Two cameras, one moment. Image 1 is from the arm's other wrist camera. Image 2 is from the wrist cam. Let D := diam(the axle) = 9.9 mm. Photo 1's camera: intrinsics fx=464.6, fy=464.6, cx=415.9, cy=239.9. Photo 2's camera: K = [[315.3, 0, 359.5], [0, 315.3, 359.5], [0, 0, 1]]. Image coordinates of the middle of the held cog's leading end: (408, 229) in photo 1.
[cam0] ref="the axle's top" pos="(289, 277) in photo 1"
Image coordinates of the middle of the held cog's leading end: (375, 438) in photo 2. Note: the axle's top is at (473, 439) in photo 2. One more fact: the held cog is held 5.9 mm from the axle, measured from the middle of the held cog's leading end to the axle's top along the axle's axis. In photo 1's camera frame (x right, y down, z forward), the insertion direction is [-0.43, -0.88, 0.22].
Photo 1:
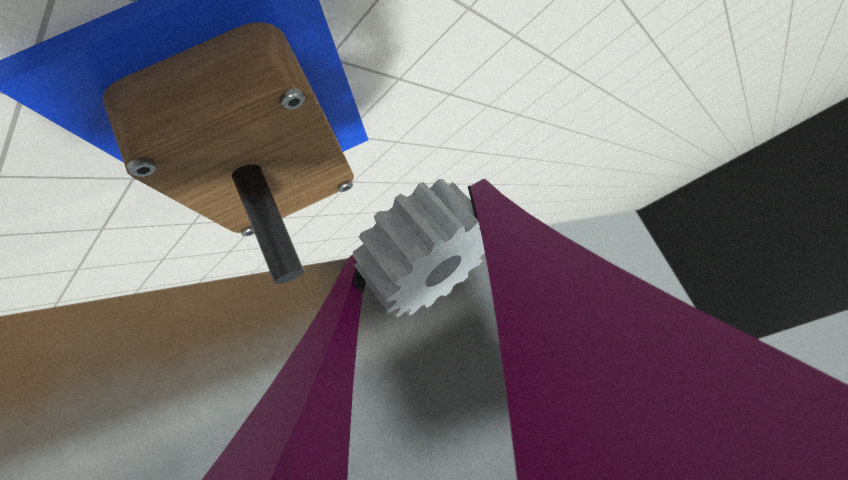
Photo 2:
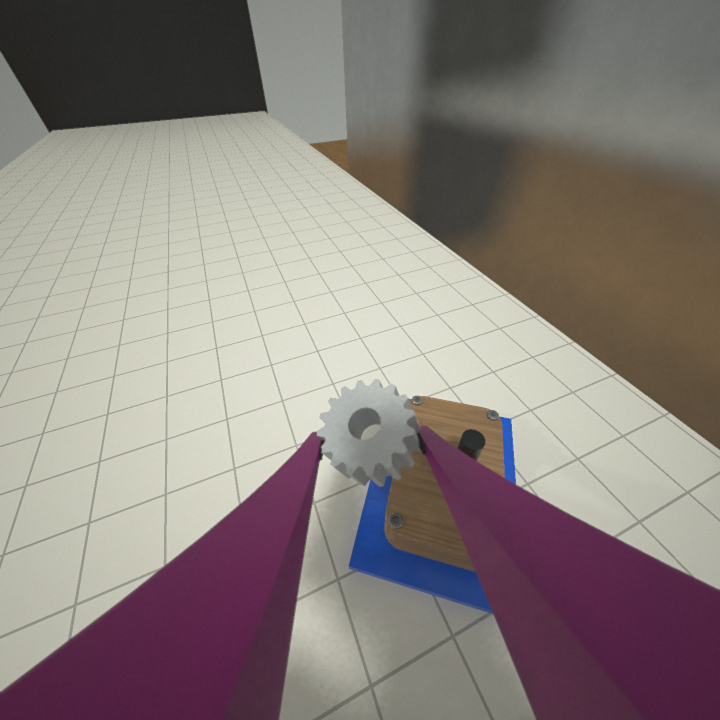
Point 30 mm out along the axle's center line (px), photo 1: (326, 366)
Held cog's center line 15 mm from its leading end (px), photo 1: (439, 266)
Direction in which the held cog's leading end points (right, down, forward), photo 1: [-0.58, -0.69, 0.42]
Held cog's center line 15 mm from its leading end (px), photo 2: (365, 425)
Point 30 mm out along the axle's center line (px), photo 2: (493, 395)
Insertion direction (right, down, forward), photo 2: [0.02, 0.70, 0.72]
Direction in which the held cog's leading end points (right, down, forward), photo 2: [0.28, 0.54, 0.79]
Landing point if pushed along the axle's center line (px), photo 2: (375, 446)
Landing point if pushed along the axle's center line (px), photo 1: (399, 211)
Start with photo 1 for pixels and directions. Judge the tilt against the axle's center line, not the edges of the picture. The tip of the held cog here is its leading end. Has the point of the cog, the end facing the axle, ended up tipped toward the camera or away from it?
Away from it
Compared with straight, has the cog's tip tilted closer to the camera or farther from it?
Farther from the camera.
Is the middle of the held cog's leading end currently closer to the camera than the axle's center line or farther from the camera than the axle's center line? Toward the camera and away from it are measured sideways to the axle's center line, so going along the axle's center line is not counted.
Closer
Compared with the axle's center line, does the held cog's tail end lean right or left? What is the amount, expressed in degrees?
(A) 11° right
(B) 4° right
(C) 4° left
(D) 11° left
A
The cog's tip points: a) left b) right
a
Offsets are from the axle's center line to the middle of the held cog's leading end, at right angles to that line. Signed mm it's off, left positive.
-38.1 mm
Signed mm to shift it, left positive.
38.1 mm
